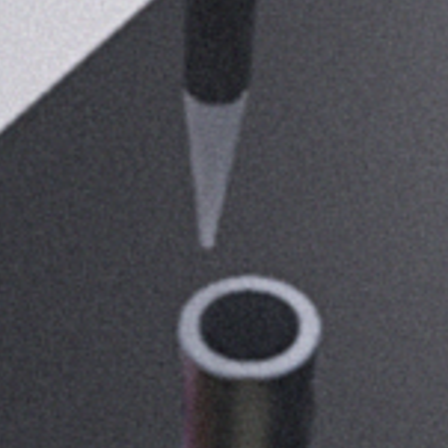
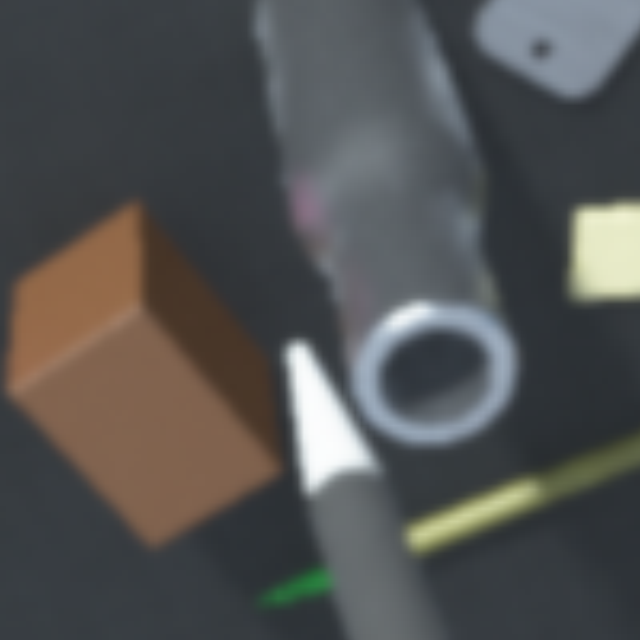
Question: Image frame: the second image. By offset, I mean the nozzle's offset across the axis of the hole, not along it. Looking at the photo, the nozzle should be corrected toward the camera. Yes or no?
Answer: No

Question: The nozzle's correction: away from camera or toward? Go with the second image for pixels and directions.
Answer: Away from the camera.

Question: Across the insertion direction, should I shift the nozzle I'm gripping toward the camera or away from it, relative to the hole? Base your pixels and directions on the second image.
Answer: I should shift it away from the camera.

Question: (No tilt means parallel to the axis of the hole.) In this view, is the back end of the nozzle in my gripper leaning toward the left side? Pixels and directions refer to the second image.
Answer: No

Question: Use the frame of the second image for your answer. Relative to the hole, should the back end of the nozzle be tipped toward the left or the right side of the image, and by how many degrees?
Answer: Toward the left side, 5 degrees

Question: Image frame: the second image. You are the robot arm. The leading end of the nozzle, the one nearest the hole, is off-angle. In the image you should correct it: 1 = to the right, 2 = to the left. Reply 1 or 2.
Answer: 1

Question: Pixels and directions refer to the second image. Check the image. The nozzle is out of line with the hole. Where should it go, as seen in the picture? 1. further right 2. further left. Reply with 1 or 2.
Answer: 1

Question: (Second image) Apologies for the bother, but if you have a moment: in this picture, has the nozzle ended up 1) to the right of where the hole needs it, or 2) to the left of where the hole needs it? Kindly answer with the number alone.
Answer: 2

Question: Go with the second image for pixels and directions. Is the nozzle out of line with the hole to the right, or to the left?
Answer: left
